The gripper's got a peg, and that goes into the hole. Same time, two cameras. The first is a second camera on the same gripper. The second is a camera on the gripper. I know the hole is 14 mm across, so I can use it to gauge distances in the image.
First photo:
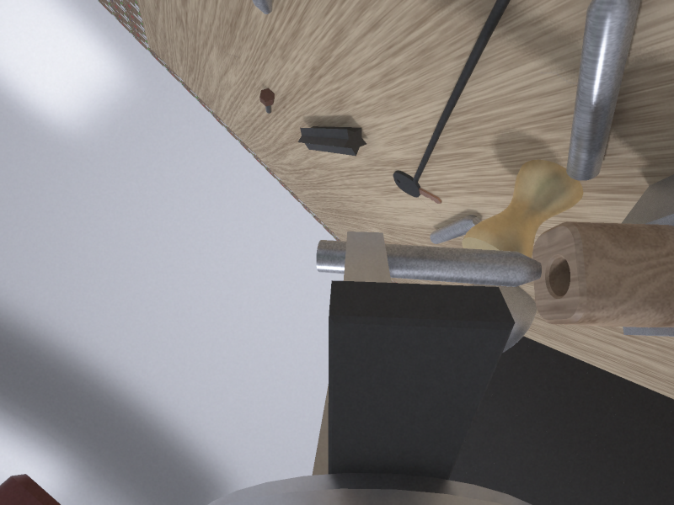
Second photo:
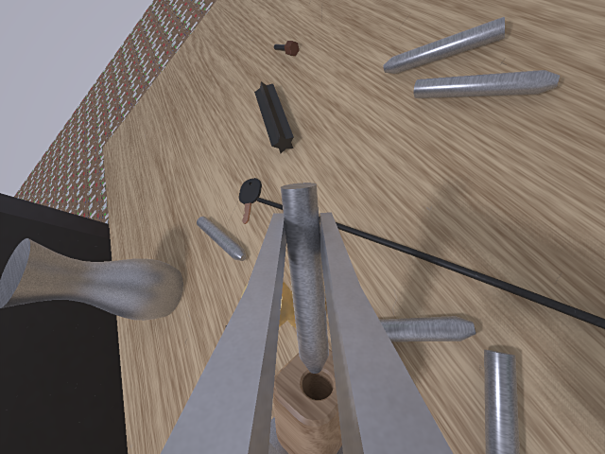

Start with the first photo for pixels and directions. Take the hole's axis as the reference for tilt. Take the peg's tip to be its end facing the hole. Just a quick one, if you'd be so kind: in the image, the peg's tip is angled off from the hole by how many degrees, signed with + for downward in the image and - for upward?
+2°

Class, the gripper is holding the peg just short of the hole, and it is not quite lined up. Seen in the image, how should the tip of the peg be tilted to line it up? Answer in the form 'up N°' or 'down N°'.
up 2°

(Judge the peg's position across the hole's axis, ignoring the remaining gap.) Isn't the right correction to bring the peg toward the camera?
Yes

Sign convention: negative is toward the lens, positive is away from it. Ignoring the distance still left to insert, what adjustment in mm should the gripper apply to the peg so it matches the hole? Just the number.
-3.8

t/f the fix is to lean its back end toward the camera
true

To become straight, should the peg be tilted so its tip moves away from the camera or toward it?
It should be tilted so its tip moves away from the camera.

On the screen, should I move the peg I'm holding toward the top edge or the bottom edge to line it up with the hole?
bottom

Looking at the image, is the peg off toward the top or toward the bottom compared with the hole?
It's off toward the top of the image.

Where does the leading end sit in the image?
[538, 270]

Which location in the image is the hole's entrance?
[557, 276]

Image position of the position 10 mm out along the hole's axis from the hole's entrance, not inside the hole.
[528, 275]

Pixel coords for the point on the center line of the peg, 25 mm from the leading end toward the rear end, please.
[467, 265]

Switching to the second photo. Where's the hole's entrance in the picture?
[317, 383]

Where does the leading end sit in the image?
[315, 368]

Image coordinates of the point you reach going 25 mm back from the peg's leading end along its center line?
[311, 320]

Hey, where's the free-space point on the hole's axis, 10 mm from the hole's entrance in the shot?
[317, 368]

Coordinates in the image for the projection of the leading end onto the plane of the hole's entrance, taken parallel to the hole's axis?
[315, 374]

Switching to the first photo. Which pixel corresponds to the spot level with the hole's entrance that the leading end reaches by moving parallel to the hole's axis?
[551, 271]

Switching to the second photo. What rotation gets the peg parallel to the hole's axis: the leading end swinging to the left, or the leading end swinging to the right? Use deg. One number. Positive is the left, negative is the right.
+5
